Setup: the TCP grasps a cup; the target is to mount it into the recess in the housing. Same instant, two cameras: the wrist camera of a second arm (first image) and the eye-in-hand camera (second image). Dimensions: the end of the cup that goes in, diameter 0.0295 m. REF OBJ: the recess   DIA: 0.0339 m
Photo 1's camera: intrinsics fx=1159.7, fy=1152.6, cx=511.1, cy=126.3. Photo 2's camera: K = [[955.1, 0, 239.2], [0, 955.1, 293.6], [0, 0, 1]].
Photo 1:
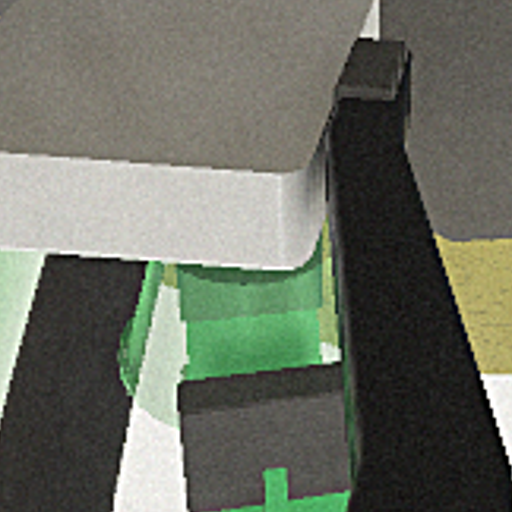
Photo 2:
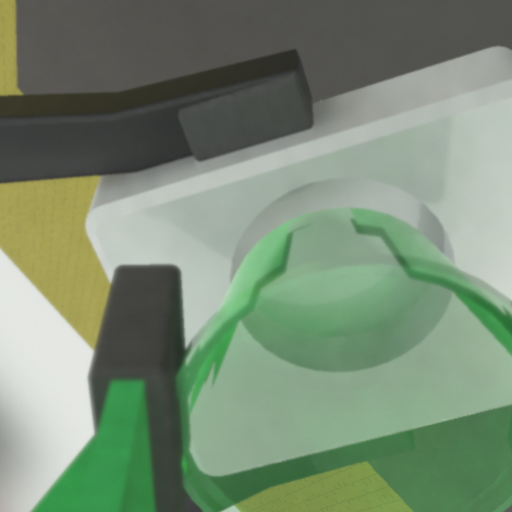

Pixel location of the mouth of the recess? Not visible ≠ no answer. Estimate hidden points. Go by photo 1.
(208, 141)
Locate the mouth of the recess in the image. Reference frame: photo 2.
(342, 280)
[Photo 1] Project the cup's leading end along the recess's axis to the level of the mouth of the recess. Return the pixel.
(246, 143)
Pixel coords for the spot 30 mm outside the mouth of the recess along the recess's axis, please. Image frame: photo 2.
(361, 404)
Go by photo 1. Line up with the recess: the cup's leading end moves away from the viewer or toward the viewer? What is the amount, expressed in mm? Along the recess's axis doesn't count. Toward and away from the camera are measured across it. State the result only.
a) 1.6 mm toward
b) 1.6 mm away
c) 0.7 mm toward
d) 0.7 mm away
b
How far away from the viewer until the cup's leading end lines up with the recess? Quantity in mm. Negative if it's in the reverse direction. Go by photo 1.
1.6
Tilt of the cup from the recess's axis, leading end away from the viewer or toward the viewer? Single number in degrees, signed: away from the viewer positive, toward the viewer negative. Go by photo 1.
-1
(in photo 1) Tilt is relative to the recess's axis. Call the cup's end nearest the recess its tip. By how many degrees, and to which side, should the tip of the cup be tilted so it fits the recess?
2° to the left
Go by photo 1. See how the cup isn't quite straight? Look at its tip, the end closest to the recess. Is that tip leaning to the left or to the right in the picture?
Right
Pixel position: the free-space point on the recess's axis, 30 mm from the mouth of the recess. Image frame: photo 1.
(219, 295)
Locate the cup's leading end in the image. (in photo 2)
(340, 305)
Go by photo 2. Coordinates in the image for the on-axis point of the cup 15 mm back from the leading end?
(352, 375)
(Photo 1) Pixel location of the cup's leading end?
(250, 229)
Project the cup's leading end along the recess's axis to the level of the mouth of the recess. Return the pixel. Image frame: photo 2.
(331, 247)
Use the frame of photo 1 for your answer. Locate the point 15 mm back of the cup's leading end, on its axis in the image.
(251, 302)
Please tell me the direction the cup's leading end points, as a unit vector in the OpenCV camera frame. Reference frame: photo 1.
[0.10, -0.87, -0.49]
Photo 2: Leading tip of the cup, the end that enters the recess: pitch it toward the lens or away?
Away
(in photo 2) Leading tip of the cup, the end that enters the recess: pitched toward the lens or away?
Toward the lens
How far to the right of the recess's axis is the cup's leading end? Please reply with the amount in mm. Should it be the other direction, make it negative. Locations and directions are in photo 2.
-0.8
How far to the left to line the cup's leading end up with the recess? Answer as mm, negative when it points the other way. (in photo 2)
-0.8
